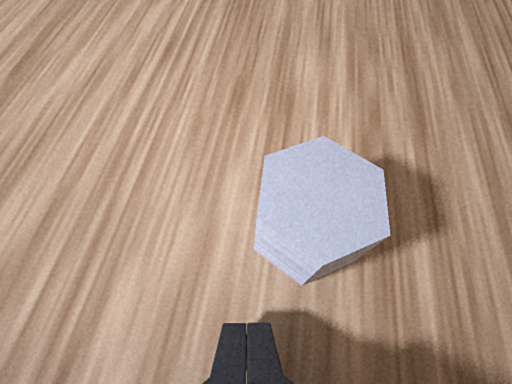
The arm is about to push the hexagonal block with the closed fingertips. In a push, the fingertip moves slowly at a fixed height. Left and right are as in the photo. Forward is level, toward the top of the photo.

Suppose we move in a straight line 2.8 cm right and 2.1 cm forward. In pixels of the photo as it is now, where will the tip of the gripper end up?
(325, 273)

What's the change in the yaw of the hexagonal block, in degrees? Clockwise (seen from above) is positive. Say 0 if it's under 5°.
-22
